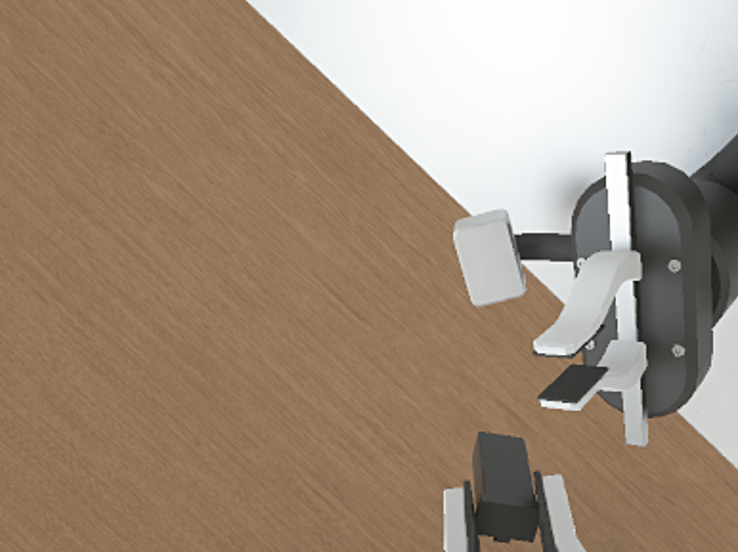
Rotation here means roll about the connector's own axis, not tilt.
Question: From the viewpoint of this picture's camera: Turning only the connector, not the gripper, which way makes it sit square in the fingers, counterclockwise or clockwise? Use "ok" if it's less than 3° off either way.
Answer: counterclockwise
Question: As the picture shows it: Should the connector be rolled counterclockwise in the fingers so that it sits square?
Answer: yes
